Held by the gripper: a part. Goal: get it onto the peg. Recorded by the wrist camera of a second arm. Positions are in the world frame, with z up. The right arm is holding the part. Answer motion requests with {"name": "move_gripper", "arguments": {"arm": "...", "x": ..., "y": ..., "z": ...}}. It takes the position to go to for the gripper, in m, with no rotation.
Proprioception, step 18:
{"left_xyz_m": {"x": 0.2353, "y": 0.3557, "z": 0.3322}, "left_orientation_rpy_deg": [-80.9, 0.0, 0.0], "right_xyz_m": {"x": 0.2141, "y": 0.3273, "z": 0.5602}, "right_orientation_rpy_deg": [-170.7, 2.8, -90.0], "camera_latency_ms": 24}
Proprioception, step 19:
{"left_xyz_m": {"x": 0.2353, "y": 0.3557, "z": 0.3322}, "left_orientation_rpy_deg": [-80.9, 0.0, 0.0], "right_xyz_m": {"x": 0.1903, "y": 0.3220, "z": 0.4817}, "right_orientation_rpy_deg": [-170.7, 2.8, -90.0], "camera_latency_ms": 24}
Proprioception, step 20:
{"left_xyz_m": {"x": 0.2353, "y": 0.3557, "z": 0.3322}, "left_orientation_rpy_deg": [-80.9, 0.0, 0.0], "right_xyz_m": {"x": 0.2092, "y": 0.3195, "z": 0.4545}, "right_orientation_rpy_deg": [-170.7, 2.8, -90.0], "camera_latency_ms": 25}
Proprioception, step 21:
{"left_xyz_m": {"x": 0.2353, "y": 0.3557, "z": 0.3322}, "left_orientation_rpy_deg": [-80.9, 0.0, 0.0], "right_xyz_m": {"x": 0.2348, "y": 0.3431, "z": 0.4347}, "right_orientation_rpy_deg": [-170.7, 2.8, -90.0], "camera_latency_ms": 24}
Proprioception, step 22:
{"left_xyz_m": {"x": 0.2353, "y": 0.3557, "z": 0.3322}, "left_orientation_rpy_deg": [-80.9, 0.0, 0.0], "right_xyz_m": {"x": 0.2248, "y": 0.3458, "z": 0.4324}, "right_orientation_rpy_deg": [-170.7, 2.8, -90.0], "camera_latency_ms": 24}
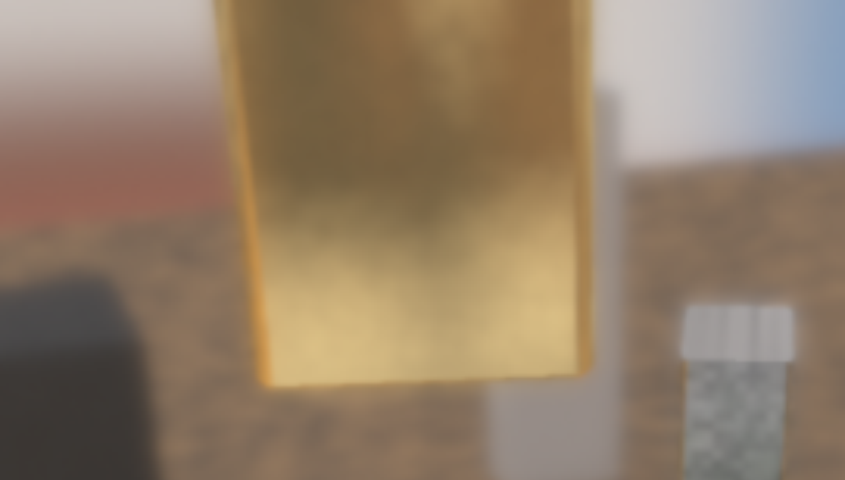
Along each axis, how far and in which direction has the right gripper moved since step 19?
{"x": 0.0345, "y": 0.0238, "z": -0.0493}
